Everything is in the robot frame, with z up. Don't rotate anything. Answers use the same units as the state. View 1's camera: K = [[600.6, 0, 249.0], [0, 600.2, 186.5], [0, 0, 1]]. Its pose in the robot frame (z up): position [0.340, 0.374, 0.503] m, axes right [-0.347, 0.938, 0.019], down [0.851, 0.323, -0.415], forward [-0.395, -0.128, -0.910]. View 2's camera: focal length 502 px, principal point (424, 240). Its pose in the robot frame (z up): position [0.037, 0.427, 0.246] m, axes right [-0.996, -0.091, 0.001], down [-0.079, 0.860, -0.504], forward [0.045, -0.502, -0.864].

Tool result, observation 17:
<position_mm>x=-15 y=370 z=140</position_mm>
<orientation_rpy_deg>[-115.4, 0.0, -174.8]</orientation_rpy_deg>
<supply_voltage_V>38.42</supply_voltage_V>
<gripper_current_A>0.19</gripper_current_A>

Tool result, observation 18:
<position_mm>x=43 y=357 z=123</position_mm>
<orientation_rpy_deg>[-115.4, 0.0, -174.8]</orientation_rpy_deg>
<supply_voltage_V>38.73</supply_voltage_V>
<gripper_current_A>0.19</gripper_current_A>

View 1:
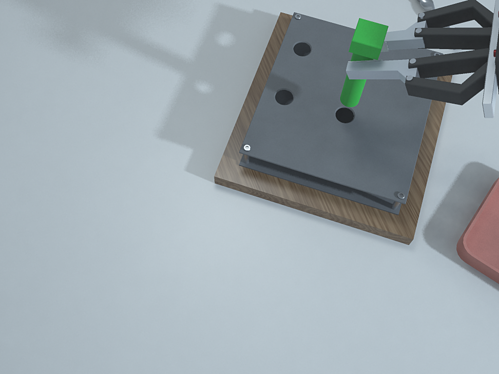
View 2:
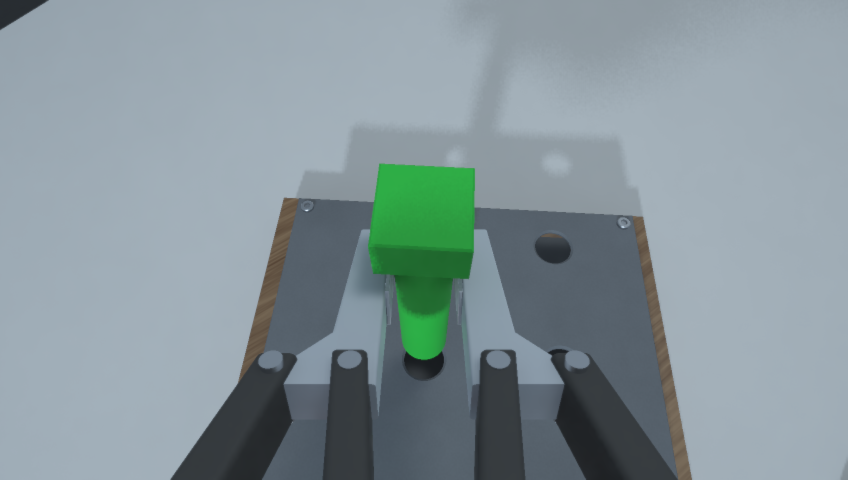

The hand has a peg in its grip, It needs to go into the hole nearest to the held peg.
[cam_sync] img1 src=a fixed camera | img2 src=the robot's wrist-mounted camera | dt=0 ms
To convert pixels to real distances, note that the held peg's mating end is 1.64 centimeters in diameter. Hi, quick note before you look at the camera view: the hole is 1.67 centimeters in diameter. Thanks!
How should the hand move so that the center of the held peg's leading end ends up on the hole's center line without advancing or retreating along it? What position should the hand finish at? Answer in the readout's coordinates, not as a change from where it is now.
x=43 y=357 z=123

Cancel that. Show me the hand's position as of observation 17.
x=-15 y=370 z=140

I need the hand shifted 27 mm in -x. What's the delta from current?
x=-27 y=0 z=0
